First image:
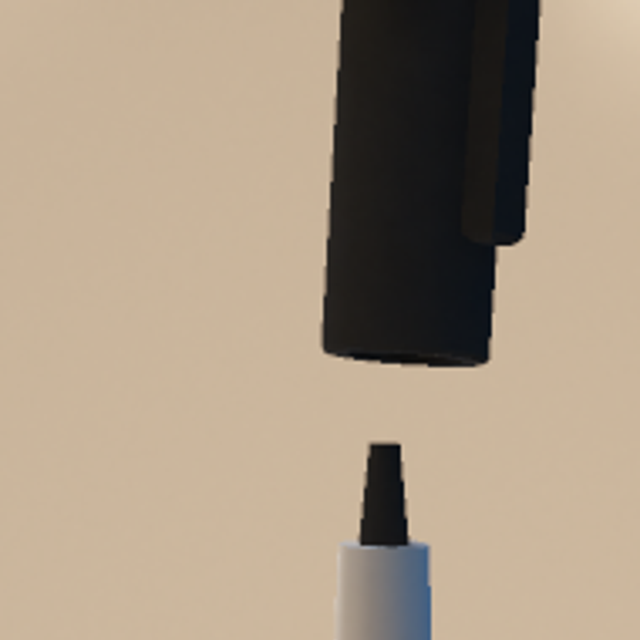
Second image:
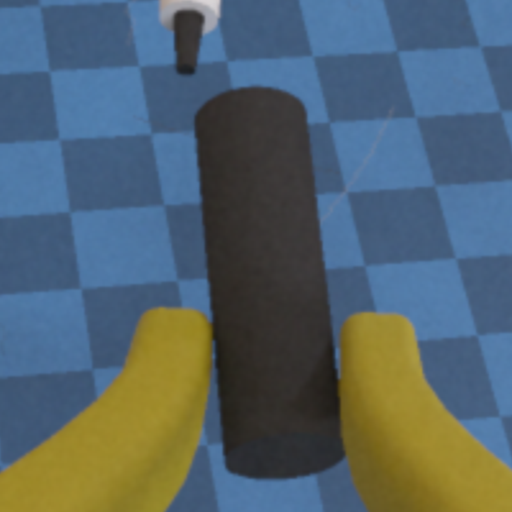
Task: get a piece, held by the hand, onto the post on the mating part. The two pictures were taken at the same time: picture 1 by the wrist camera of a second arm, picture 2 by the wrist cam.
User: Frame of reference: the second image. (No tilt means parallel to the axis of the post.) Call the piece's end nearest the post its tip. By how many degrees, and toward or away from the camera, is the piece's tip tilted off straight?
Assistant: 2 degrees, toward the camera.
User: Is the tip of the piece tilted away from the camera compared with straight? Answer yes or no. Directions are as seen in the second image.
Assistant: no
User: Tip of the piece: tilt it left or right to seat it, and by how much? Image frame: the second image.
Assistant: Right by 7°
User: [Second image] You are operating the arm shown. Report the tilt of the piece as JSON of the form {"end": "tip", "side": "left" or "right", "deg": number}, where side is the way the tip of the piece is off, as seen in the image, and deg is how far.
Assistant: {"end": "tip", "side": "left", "deg": 7}
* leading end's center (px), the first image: [405, 358]
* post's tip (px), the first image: [384, 443]
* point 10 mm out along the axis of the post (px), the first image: [386, 277]
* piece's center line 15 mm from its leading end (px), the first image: [420, 116]
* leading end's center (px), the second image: [250, 115]
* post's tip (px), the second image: [185, 70]
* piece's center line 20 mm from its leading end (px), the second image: [269, 303]
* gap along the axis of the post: 0.005 m
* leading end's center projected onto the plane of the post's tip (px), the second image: [251, 72]
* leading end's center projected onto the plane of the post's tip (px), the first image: [404, 438]
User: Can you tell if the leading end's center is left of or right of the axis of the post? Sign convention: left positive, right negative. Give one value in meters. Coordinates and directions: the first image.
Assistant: -0.001
